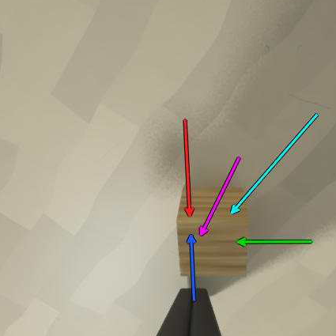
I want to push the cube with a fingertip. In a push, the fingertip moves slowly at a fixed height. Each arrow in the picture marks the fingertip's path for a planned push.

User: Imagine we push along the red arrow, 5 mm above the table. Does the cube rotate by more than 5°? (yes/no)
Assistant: yes

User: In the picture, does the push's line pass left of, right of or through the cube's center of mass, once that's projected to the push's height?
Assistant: Left of it

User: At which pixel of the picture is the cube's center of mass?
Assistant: (212, 229)

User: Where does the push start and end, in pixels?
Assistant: From (185, 120) to (189, 215)
